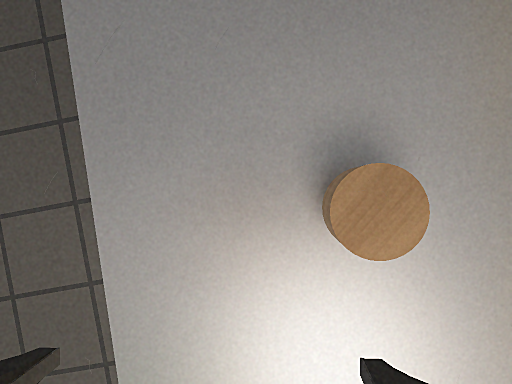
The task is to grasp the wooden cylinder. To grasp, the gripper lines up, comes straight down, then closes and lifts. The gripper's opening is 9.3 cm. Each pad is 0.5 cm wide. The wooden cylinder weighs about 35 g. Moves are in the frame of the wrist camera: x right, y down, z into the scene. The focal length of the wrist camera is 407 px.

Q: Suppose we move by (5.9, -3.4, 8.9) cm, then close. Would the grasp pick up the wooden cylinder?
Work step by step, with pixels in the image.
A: Open fingertips: (251, 224) and (429, 226)
Their height above the table: 1.2 cm
Way in: clear.
The fingers overlap it by 2.3 cm from their tips.
Width at the pads: 4.3 cm
Once gripped, the pads press on it about 10° from head-on.
Weight: about 35 g
Center of mass: (371, 209), 0.9 cm horizontally from the middle of where it's gripped
The pads can hold that.
Answer: Yes
